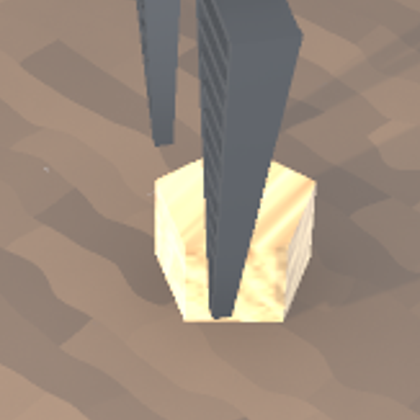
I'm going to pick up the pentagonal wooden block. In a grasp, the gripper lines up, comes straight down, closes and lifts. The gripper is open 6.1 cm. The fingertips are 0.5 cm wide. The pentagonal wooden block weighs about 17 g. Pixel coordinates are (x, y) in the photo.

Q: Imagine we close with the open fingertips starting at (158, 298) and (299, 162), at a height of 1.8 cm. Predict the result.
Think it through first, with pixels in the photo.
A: Way in: clear.
The fingers overlap it by 0.8 cm from their tips.
Width at the pads: 3.7 cm
Once gripped, the pads press on it head-on.
Weight: about 17 g
Center of mass: (234, 237), 0.2 cm horizontally from the middle of where it's gripped
The pads can hold that.
Answer: It's held firmly, and lifts cleanly.
